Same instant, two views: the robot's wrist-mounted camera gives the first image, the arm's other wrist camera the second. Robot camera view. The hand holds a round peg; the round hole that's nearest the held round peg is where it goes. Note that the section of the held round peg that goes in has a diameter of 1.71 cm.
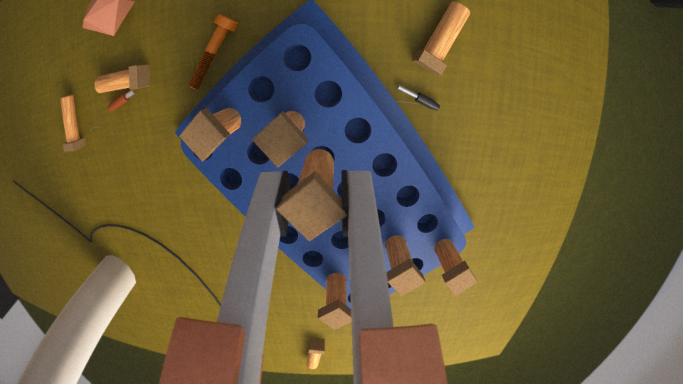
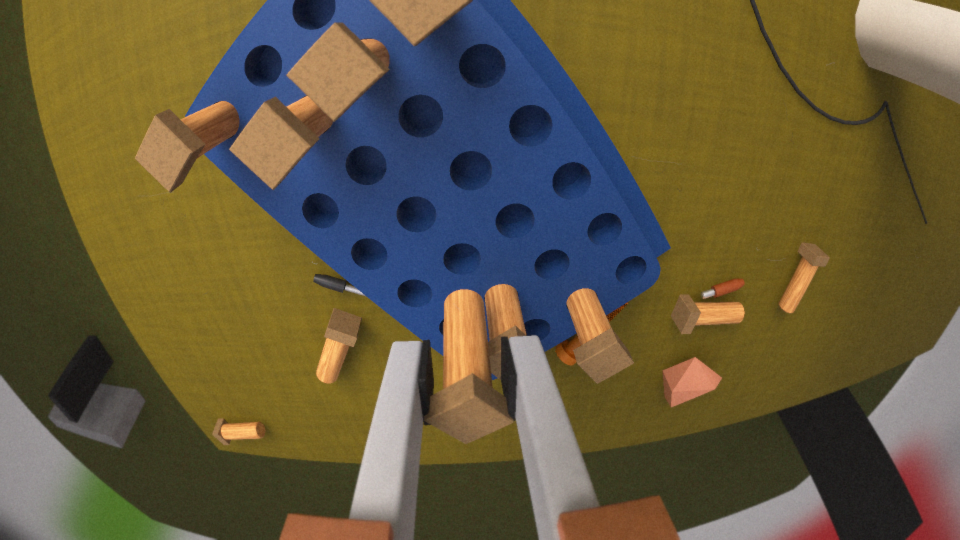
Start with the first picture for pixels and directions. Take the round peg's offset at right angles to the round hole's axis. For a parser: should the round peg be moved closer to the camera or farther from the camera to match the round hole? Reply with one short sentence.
It should be moved farther from the camera.
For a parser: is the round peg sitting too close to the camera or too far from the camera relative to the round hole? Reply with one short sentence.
It is too close to the camera.
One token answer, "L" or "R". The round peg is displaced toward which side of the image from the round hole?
L
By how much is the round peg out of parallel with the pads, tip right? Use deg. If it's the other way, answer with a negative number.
0.0
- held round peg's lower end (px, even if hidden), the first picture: x=319, y=162
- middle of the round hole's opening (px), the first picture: x=321, y=158
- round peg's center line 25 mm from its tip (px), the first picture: x=316, y=178
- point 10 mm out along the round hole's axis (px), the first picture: x=321, y=163
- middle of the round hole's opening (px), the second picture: x=462, y=259
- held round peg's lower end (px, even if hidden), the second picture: x=463, y=303
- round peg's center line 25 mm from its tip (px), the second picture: x=465, y=345
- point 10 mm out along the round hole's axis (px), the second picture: x=462, y=271
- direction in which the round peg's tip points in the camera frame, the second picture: [-0.05, -0.59, 0.81]
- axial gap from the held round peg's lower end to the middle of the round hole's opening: 25.6 mm
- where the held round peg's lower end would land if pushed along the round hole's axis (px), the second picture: x=462, y=269
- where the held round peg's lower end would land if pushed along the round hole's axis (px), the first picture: x=321, y=149
